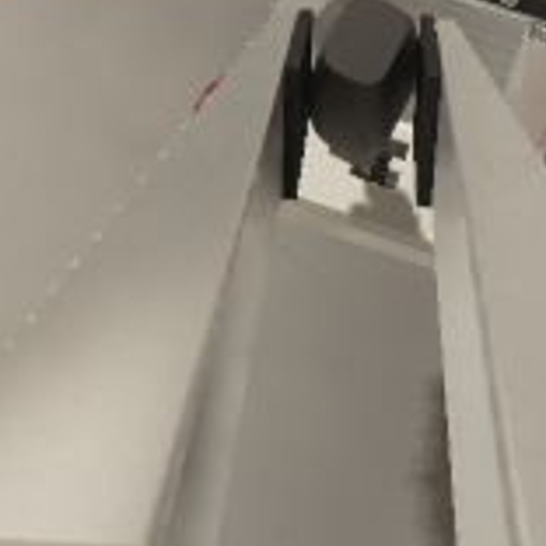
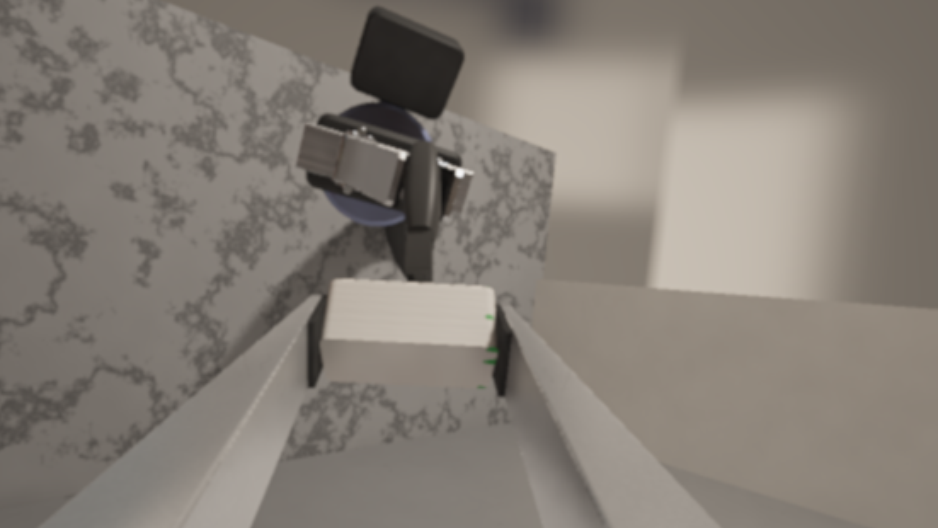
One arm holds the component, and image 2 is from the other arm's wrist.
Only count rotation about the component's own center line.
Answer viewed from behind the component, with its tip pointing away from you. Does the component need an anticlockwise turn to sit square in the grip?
yes

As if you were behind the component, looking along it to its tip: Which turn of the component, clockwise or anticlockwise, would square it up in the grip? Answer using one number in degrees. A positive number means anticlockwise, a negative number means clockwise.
23

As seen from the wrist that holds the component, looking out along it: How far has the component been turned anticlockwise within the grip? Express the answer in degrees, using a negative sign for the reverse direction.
-23
